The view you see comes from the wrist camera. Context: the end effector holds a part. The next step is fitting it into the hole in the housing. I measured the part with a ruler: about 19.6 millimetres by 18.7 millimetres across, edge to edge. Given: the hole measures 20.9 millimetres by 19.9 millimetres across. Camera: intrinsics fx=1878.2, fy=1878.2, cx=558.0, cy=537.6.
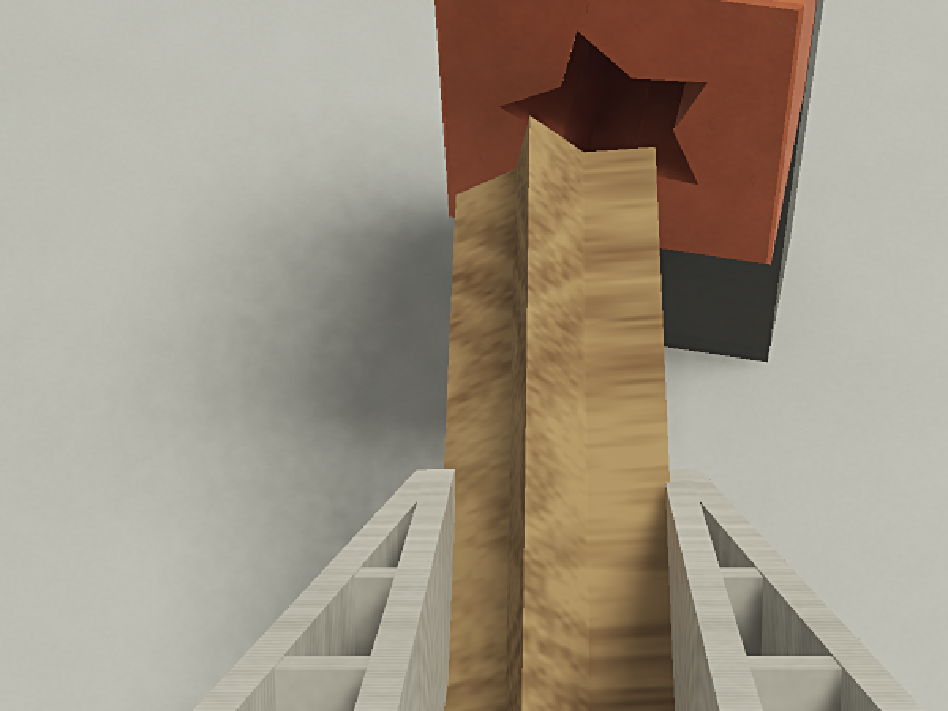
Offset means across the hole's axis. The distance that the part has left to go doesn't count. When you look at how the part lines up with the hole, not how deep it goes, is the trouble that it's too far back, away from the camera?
Yes
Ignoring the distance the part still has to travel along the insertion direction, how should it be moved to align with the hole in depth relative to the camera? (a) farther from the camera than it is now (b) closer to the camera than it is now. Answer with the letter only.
b
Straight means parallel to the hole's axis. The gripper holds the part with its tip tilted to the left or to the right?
The tip is tilted to the left.
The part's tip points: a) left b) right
a
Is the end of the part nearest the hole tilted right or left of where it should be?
left
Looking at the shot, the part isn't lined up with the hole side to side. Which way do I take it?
Right
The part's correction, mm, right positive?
2.5 mm
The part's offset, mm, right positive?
-2.5 mm
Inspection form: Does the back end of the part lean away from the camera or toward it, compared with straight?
The back end leans 3° toward the camera.
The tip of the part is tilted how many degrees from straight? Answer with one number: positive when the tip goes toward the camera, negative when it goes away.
-3°
